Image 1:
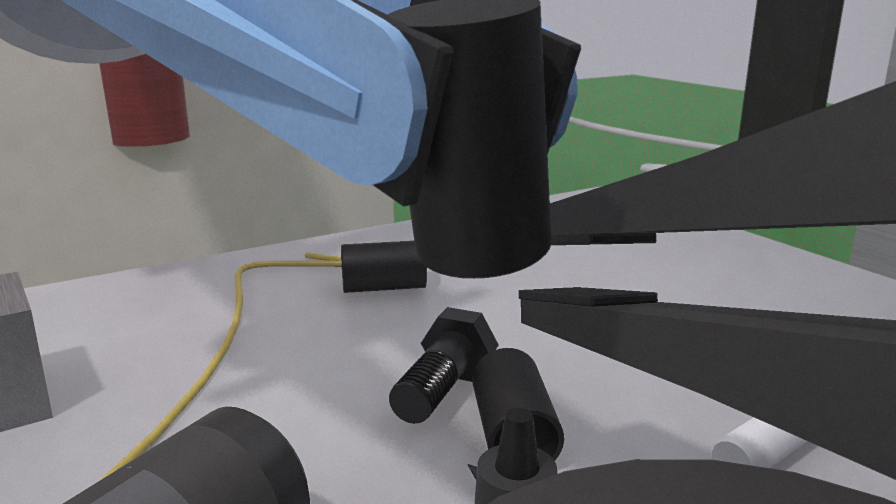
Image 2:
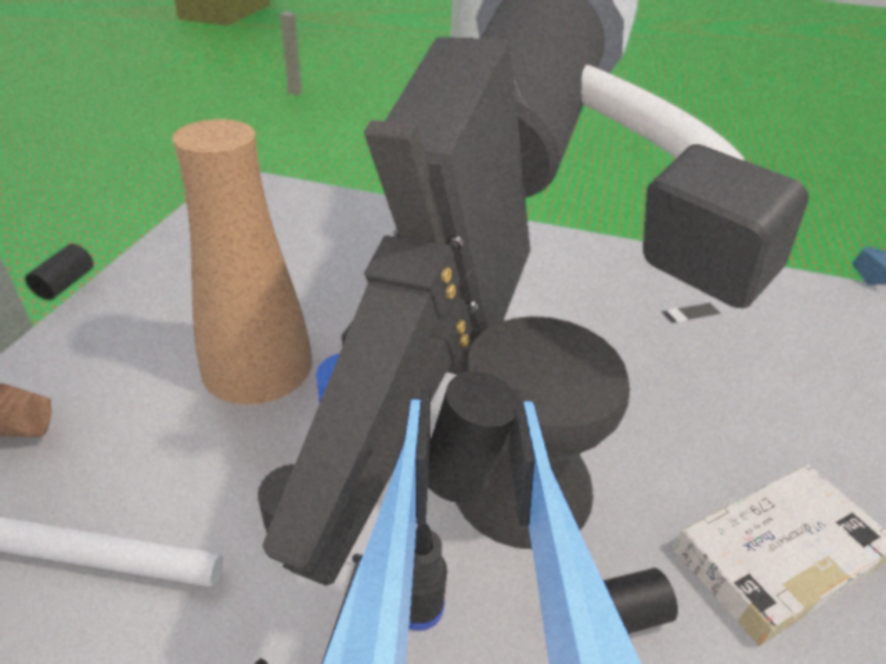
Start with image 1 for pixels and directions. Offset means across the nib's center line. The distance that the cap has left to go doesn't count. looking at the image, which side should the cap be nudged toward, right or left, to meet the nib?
right
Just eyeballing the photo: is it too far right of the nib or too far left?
It's too far left.
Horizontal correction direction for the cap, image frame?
right
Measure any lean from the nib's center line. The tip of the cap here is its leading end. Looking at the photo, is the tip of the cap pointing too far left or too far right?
It's pointing too far right.
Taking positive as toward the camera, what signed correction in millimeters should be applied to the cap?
-4.9 mm
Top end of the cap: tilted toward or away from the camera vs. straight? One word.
toward
